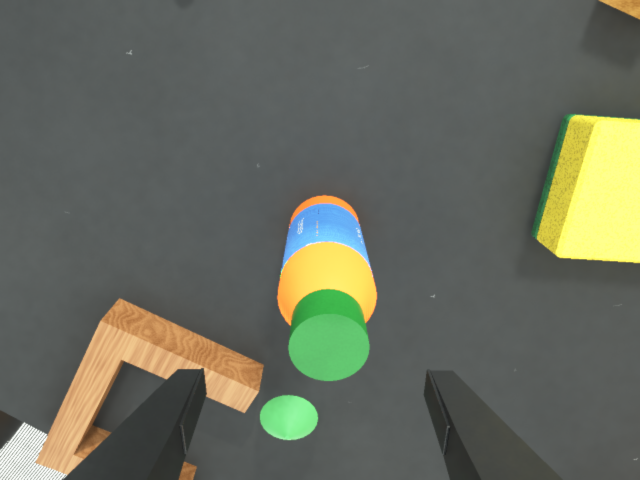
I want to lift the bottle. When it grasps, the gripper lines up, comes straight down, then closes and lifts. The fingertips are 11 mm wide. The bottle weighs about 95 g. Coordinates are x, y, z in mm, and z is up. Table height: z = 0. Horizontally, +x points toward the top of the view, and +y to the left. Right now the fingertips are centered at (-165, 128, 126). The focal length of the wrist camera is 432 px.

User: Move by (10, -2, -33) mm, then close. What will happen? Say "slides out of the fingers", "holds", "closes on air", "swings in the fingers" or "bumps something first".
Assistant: holds
